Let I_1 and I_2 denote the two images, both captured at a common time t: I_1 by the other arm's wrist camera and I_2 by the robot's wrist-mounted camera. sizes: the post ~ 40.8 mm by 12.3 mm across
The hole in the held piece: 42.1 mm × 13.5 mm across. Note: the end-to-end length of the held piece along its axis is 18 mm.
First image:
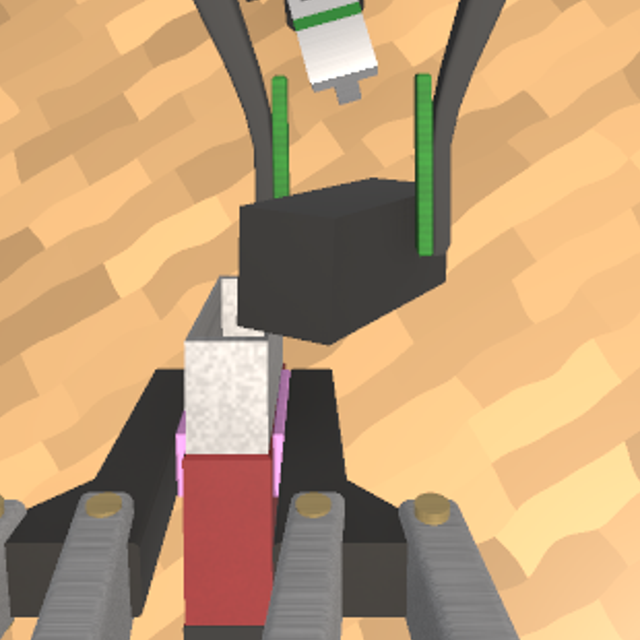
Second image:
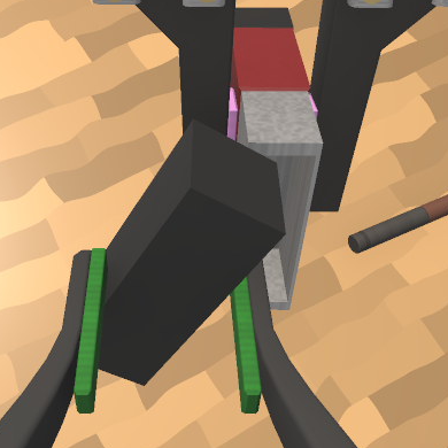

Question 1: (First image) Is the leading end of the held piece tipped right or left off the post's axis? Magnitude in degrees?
left, 2 degrees
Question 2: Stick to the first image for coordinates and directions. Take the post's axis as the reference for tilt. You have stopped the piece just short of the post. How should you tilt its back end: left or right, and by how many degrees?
Left, 2°
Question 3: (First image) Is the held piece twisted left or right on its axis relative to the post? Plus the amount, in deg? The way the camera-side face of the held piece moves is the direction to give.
left, 29 degrees
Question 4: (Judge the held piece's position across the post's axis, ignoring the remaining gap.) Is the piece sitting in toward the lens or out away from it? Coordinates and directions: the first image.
in
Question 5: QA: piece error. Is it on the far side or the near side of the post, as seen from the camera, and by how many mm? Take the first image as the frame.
Near side, 2.8 mm
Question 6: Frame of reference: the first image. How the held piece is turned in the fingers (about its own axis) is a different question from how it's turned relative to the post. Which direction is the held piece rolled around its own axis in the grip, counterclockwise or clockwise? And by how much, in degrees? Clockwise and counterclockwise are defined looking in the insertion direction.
clockwise, 29 degrees
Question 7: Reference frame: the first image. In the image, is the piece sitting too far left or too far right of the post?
Right
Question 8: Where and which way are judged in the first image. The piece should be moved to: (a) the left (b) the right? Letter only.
a
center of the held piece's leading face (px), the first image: [352, 302]
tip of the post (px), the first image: [240, 303]
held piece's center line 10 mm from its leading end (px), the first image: [354, 244]
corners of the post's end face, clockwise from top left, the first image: [219, 275], [282, 275], [267, 341], [184, 341]
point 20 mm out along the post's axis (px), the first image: [239, 187]
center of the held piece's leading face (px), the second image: [169, 229]
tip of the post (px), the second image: [271, 236]
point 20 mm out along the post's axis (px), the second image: [283, 316]
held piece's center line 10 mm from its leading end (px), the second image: [166, 267]
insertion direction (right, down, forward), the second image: [0.02, -0.70, 0.72]
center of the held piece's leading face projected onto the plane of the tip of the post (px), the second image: [169, 227]
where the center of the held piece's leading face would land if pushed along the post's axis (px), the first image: [352, 307]
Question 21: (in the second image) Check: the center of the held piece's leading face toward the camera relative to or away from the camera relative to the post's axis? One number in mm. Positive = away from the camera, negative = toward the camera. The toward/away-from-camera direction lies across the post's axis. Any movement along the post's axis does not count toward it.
-4.1
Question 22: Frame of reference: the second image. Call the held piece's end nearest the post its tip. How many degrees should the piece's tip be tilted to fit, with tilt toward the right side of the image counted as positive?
-2°
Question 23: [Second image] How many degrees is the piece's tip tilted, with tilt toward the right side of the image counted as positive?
2°
